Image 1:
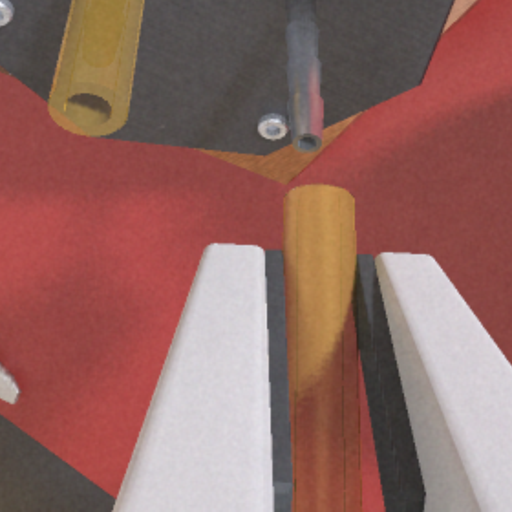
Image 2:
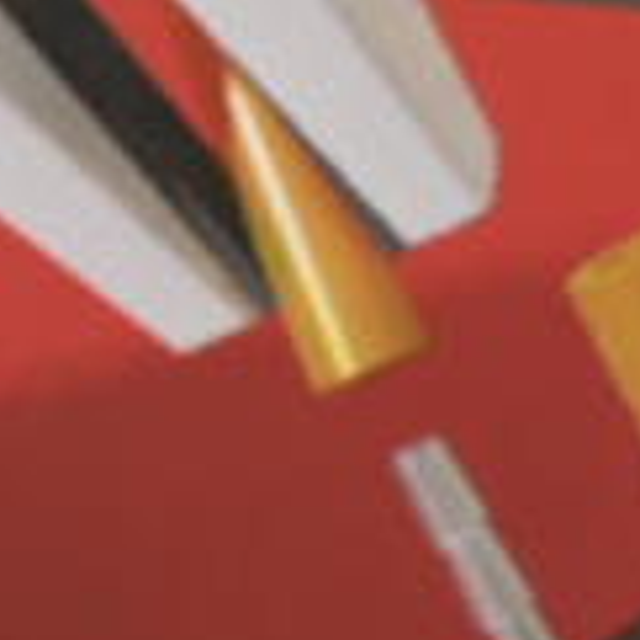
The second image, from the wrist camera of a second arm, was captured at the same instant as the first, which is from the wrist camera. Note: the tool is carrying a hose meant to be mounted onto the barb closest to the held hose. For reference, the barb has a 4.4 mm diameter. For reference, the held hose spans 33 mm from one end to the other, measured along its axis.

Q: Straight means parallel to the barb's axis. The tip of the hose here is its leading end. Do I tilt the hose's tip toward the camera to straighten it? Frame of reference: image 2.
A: No.

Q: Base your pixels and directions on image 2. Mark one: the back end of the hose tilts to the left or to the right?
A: right

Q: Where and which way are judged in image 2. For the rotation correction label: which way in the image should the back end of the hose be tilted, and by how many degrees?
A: Left, 7°

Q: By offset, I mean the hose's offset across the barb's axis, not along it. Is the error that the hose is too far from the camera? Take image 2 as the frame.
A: Yes

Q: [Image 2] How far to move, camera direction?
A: 3.6 mm toward the camera.
